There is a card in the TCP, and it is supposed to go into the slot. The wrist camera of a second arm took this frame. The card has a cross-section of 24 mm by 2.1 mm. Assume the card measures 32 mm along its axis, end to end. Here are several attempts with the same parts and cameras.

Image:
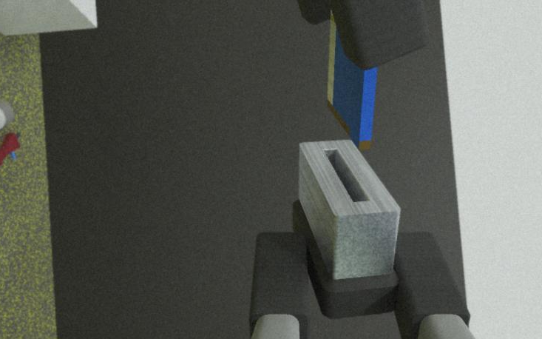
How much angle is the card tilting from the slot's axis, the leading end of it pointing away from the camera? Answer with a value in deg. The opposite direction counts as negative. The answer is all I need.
0

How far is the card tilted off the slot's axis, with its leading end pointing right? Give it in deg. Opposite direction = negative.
0

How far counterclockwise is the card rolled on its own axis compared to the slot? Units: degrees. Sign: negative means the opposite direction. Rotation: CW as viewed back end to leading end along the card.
0

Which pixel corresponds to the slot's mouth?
[343, 172]

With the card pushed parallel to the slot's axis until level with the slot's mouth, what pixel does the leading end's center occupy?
[343, 172]

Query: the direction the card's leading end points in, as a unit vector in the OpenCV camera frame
[0.00, 0.86, 0.51]

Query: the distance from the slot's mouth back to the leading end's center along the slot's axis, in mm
9.9 mm

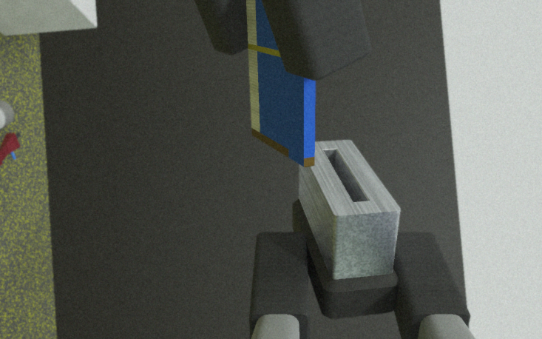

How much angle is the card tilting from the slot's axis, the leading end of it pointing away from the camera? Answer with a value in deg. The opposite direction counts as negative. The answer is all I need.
-6

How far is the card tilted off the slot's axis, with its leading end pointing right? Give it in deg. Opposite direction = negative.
1

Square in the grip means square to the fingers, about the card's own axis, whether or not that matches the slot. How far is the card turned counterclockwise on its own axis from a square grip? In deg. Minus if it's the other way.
0

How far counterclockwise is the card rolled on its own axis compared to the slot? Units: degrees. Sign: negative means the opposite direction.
16

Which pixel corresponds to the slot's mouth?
[343, 172]

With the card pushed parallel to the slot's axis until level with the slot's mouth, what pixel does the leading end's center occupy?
[280, 178]

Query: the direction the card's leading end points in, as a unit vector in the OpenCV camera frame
[0.01, 0.91, 0.41]

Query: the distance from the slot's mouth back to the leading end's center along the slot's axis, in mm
6.1 mm

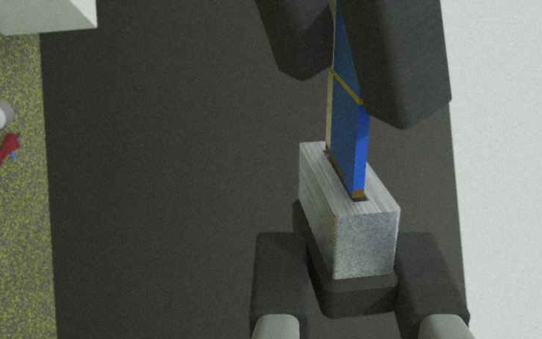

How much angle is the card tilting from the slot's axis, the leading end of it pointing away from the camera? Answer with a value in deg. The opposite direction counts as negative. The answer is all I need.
-1

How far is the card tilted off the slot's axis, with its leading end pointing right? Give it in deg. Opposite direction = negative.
0

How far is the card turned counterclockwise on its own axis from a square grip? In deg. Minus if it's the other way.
-21

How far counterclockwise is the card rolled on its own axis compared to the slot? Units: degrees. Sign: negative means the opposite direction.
-1

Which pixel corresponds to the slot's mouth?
[343, 172]

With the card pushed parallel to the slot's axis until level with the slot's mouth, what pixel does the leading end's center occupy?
[342, 172]

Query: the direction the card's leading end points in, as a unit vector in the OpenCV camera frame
[0.00, 0.87, 0.50]

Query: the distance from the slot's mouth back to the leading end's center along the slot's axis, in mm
0.3 mm

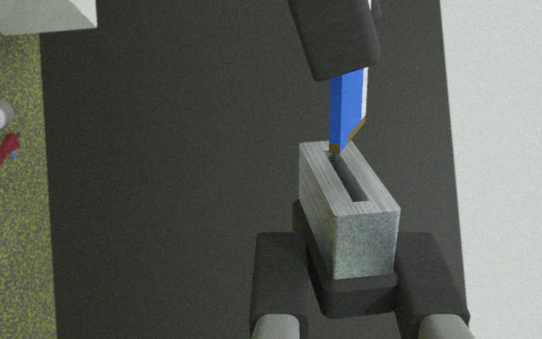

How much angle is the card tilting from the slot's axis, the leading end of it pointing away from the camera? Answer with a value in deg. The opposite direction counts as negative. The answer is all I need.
-6

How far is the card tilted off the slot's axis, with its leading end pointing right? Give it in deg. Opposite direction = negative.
1

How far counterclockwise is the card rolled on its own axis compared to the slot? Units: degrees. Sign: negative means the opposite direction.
-28

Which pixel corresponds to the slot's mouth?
[343, 172]

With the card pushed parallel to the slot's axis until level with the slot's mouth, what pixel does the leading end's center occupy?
[346, 164]

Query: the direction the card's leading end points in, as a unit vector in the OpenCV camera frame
[0.01, 0.91, 0.42]

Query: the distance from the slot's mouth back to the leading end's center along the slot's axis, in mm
6.3 mm

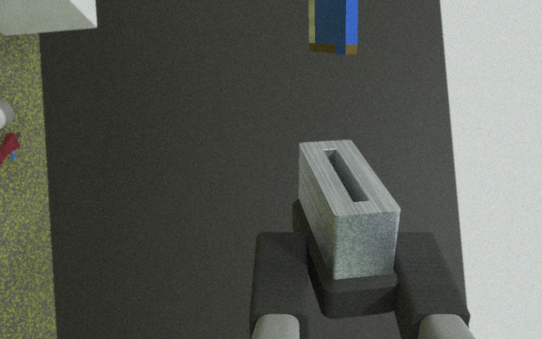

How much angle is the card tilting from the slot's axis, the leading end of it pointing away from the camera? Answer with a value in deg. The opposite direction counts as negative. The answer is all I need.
-11

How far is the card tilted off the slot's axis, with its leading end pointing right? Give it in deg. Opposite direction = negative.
3

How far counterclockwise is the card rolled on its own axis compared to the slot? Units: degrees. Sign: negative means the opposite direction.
3

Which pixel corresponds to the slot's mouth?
[343, 172]

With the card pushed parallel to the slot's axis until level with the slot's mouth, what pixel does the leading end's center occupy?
[326, 160]

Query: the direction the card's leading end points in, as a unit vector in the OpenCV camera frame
[0.03, 0.94, 0.34]

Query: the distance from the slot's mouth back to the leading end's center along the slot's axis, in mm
22.4 mm

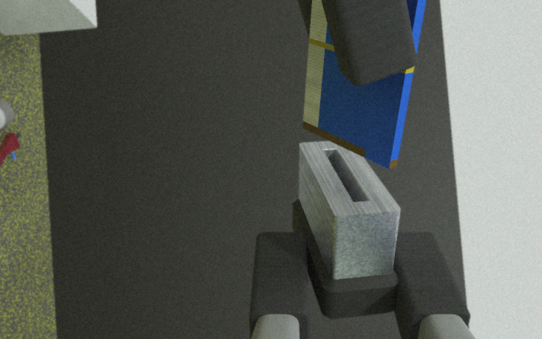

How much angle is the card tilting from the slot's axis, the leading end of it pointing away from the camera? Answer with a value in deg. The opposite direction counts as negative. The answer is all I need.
0

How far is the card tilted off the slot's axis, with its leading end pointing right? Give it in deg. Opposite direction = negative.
-3

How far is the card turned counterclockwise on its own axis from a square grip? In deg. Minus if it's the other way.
30

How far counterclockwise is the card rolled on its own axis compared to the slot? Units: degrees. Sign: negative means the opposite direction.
30

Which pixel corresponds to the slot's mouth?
[343, 172]

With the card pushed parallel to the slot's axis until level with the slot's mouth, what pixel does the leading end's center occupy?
[344, 171]

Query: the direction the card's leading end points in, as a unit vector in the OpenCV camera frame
[-0.05, 0.85, 0.52]

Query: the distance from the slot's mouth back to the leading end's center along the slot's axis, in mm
5.5 mm

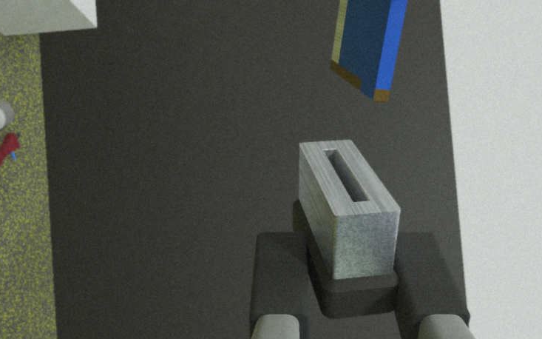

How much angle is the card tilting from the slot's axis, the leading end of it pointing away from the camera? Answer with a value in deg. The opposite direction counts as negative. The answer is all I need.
-6

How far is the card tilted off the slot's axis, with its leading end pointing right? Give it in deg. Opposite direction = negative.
-6

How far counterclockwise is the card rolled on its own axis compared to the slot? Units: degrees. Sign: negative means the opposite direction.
0

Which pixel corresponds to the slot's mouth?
[343, 172]

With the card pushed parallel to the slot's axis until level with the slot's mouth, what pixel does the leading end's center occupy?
[346, 211]

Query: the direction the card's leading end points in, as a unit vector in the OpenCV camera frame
[-0.11, 0.90, 0.42]

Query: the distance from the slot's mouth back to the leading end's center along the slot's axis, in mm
22.7 mm
